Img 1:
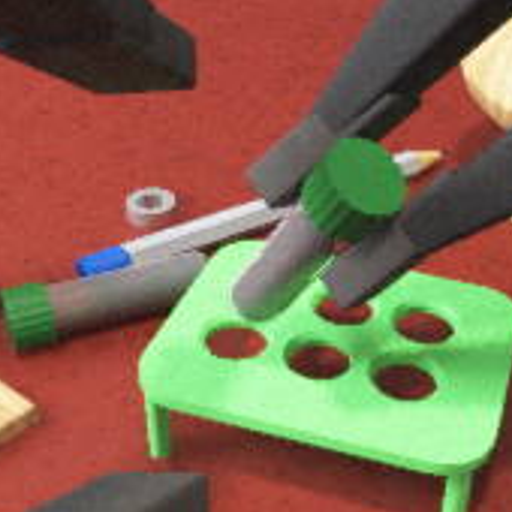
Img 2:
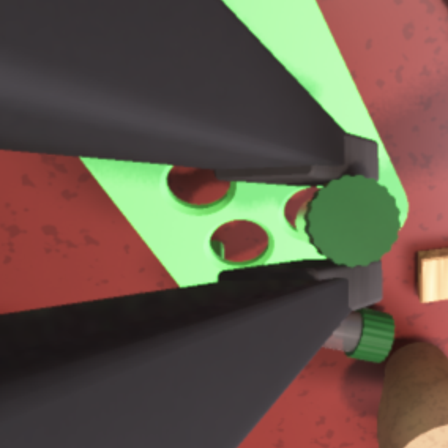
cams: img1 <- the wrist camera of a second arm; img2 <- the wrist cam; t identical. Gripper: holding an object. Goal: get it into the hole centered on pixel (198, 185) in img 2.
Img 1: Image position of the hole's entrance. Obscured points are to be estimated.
(345, 303)
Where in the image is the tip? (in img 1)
(252, 303)
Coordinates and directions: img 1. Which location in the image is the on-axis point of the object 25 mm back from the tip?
(299, 251)
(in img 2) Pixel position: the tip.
(323, 221)
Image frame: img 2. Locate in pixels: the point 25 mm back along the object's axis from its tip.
(335, 221)
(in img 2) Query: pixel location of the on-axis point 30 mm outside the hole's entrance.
(197, 256)
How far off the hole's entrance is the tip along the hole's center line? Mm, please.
13.9 mm
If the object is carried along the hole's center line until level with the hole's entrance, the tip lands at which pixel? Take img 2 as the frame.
(316, 193)
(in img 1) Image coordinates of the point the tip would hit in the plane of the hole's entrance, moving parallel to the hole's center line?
(253, 350)
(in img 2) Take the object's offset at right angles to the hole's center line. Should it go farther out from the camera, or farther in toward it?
Farther in toward the camera, 5.2 mm.
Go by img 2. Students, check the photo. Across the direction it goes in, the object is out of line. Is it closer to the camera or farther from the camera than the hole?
Farther
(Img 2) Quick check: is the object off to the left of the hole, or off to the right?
It's off to the right.
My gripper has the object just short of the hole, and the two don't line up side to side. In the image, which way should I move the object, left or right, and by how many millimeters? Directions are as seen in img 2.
Left, 28.1 mm
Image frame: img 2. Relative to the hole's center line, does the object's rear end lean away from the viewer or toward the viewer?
Toward
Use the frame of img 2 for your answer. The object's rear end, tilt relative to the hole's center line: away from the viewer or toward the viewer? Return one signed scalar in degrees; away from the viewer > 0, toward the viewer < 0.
-33
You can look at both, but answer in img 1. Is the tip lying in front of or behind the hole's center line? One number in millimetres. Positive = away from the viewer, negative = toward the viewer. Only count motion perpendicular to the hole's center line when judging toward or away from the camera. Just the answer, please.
-18.5
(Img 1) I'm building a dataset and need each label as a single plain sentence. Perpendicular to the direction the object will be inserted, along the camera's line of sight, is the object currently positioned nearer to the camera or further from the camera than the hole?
It is positioned nearer to the camera.
